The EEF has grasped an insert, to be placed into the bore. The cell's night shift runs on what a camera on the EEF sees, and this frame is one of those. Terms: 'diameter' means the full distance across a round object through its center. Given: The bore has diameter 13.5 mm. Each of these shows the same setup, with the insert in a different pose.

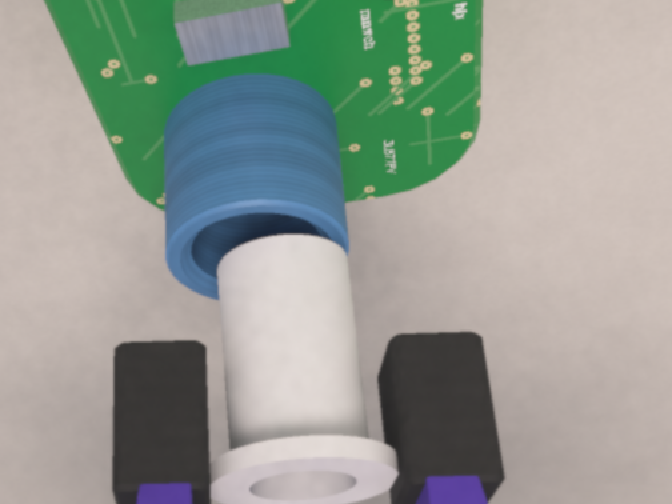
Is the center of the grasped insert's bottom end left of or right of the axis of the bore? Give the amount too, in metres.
right, 0.002 m
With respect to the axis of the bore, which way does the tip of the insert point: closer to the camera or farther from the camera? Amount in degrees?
closer, 5.4°

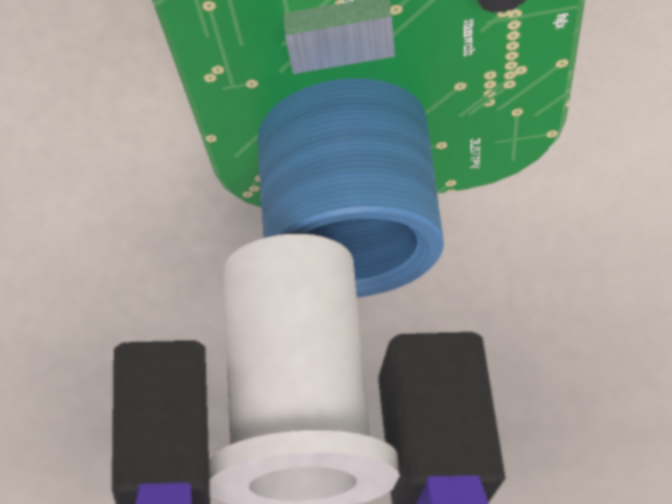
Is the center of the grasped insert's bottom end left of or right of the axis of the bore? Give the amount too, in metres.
left, 0.007 m
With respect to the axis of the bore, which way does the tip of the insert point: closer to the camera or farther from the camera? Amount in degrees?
farther, 0.1°
